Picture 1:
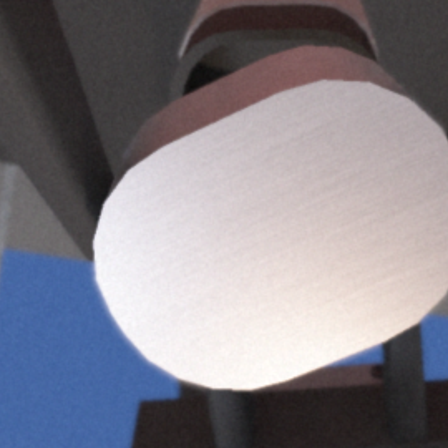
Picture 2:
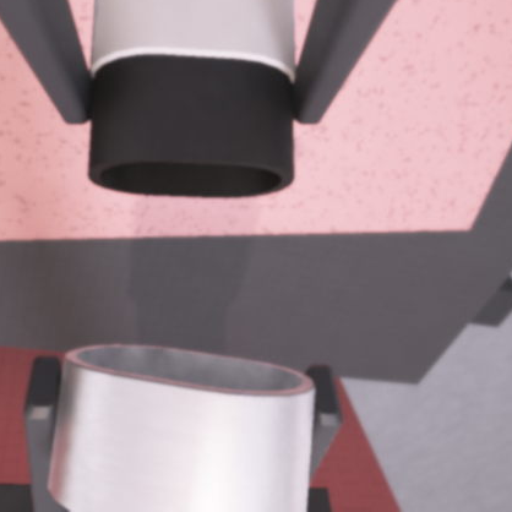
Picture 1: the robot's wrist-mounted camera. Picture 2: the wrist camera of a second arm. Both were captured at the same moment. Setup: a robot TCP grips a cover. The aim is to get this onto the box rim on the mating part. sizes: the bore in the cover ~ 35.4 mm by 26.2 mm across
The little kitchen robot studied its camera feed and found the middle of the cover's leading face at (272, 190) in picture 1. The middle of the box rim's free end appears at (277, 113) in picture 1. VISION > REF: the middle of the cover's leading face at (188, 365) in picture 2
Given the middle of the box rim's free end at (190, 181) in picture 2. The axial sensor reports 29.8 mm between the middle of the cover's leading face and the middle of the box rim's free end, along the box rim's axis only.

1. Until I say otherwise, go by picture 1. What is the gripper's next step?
Swing the cover's back end 4.1 degrees left and 5.5 degrees farther from the camera, pivoting on its leading end. Roll it 22.4 degrees clockwise, as seen from its back end. Move the cover 0.5 mm farther from the camera. Then guide it straight on.
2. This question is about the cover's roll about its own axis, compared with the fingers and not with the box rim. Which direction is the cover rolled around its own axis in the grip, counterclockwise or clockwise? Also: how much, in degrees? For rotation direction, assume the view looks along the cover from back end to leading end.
Counterclockwise, 22.5 degrees
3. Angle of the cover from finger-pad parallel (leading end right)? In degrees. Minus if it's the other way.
-3.1
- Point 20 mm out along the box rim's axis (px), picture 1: (275, 163)
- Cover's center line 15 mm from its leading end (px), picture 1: (280, 238)
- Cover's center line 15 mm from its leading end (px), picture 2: (178, 465)
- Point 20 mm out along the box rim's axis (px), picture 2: (188, 302)
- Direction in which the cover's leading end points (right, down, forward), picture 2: [0.10, -0.99, 0.12]
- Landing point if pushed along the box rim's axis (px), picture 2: (191, 182)
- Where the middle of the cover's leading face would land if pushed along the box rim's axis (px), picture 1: (276, 110)
